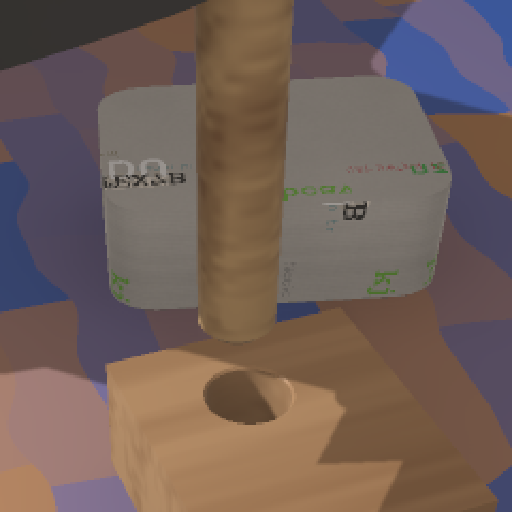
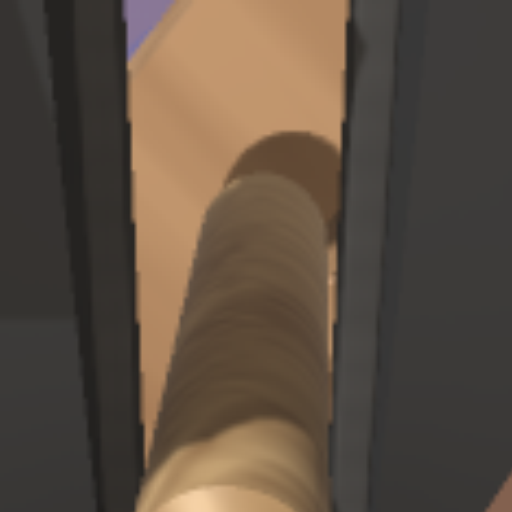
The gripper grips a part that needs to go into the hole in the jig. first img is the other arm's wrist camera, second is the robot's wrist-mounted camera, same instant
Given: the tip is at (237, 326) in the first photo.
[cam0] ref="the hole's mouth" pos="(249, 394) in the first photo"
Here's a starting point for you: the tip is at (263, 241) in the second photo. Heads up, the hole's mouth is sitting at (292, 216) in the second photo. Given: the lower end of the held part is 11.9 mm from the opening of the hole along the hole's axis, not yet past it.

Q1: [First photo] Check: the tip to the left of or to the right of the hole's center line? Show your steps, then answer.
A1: Tip at (237, 326), hole at (249, 394)
Gap along the axis ≈ 11.9 mm
Pushed straight in, it lands at (233, 403)
Its miss has a component of 14.9 px to the left
Scale that way ≈ 7.56 px/mm
Offset = 14.9 / 7.56 = 2.0 mm
Final answer: Left

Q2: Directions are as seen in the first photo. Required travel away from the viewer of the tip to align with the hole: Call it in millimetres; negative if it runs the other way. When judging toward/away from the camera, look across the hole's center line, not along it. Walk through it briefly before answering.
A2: The first photo: tip at (237, 326), hole at (249, 394)
The second photo: tip at (263, 241), hole at (292, 216)
Let g be the gap along the axis, d the offset away from the first photo's camera, and s the offset to the right in the first photo
s ≈ -2.0 mm
In the first photo it looks 8.1 mm out along the axis: 0.79 g + 0.62 d = 8.1
In the second photo it looks -2.4 mm across the axis (right is positive): 0.98 d + 0.21 s = -2.4
Solving: g = 11.8 mm, d = -2.0 mm
Final answer: 2.0

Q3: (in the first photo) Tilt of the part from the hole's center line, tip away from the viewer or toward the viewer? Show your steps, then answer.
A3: If it were straight, the part would be seen about 55° from end-on
It's seen about 53° from end-on
Its rear end leans 55 - 53 = 2° toward the viewer, so its tip points away from the viewer
Final answer: Away
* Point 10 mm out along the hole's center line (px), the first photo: (252, 330)
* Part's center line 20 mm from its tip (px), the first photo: (240, 177)
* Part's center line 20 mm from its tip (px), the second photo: (254, 324)
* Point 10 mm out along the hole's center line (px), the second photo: (295, 250)
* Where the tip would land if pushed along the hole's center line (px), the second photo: (261, 201)

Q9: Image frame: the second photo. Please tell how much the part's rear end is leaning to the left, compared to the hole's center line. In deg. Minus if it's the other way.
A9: 2

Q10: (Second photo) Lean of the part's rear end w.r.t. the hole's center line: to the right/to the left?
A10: Left
